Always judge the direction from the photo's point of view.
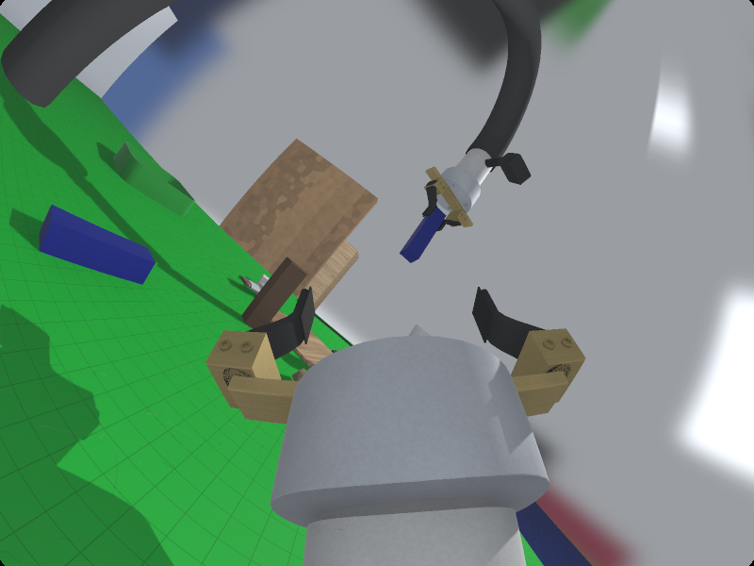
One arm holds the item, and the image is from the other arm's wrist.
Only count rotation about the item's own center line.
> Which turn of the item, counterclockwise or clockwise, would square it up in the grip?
Clockwise
